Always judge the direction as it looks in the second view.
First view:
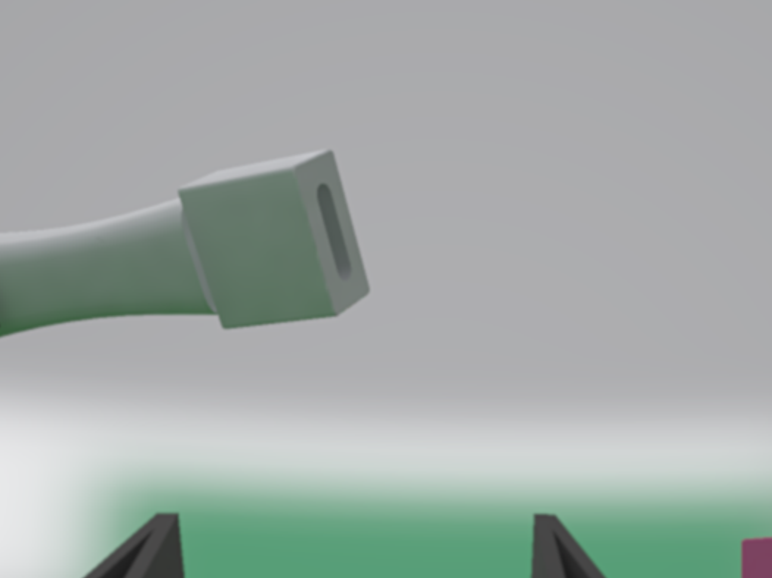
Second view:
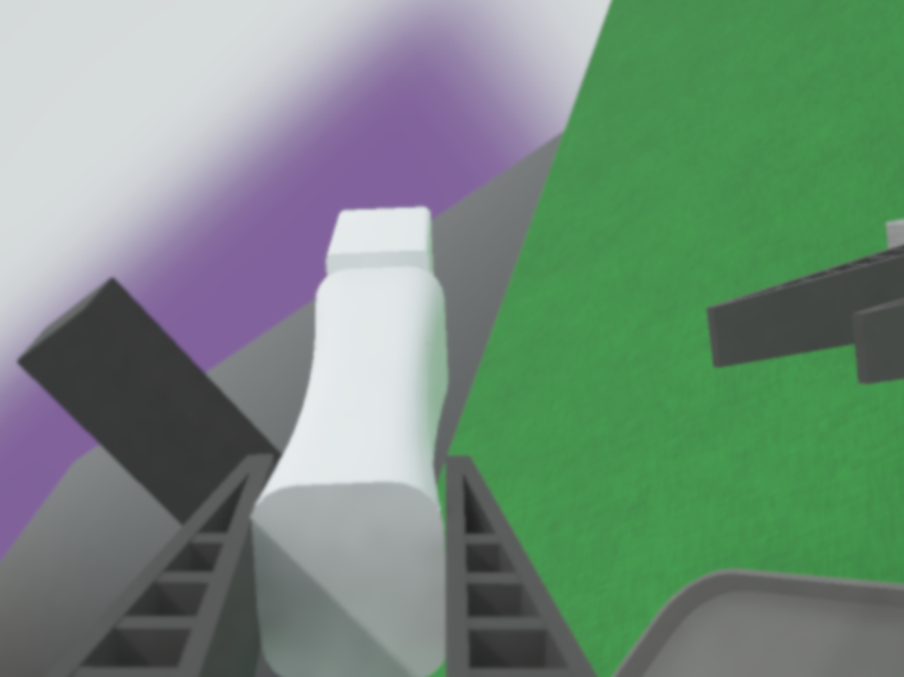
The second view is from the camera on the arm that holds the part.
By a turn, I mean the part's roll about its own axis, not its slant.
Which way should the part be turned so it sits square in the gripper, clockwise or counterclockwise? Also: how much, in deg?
3° clockwise
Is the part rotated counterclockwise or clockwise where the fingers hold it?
counterclockwise
